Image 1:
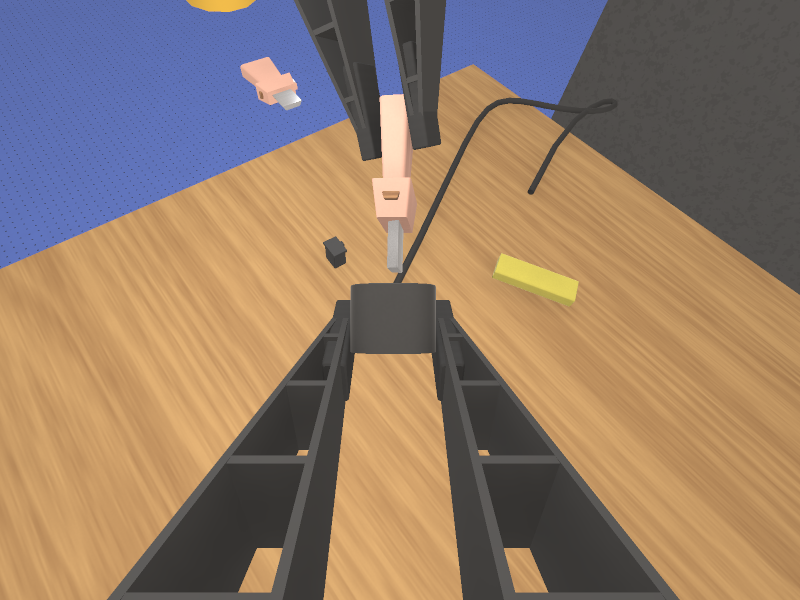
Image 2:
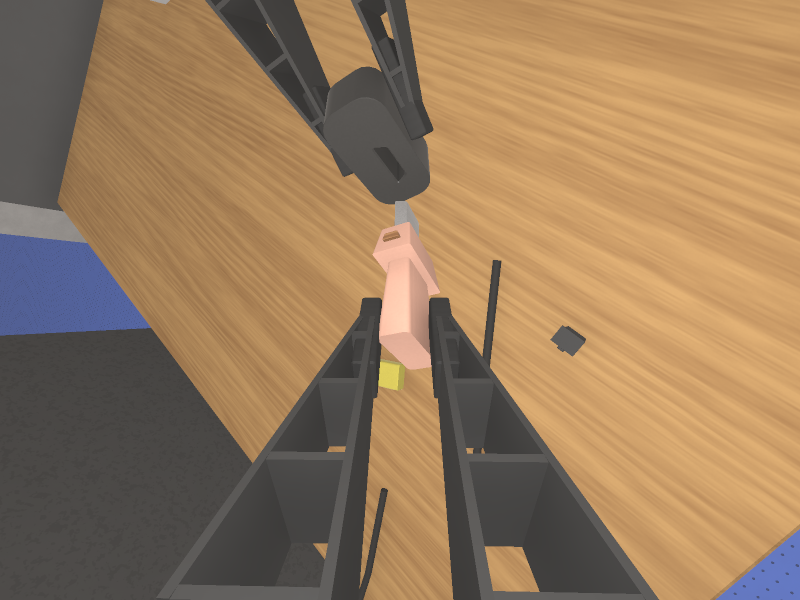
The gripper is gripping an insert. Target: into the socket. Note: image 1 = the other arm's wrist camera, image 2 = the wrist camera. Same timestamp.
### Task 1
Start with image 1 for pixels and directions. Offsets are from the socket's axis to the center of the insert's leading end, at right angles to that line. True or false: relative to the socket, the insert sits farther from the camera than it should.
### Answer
True
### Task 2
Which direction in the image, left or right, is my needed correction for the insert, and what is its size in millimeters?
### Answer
Left, 2.9 mm
